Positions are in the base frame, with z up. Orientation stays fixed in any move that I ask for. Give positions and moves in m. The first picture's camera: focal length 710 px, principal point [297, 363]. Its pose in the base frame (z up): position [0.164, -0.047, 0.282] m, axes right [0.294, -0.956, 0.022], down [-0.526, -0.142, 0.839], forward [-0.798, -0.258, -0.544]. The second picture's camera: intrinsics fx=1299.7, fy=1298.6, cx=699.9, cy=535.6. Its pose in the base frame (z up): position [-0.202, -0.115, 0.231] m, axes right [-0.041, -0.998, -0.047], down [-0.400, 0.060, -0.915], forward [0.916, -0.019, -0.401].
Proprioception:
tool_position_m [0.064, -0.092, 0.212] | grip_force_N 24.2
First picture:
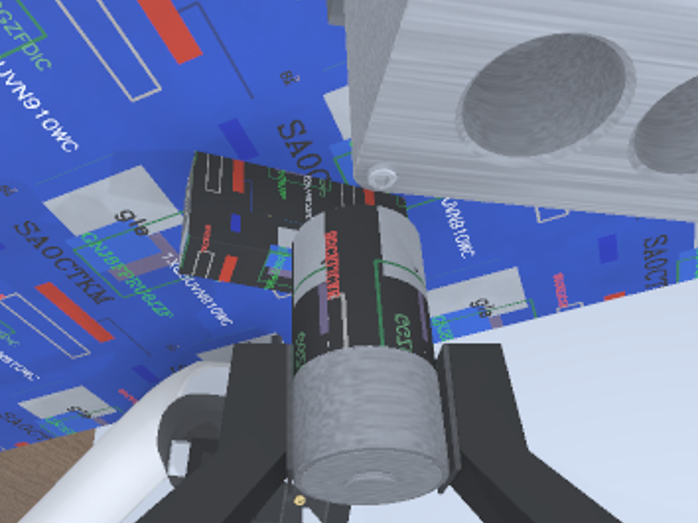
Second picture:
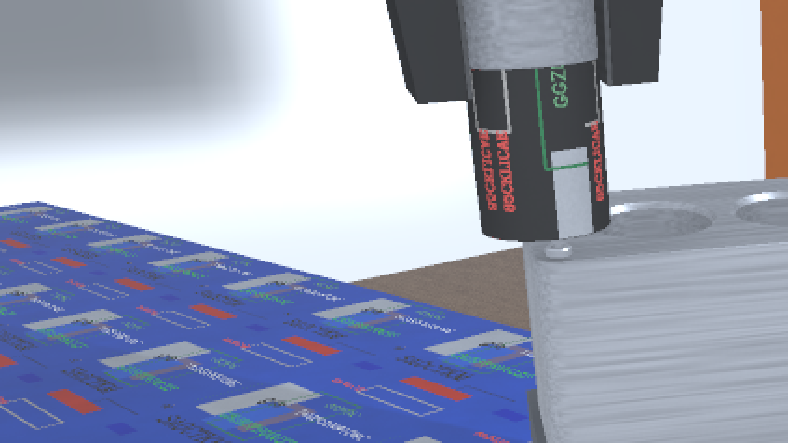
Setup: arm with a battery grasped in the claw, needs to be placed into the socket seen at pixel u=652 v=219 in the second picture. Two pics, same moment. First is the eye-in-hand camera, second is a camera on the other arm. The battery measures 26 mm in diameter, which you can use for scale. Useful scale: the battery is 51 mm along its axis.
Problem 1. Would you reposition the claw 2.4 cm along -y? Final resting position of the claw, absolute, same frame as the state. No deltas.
[0.064, -0.116, 0.212]
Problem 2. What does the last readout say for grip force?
24.2 N
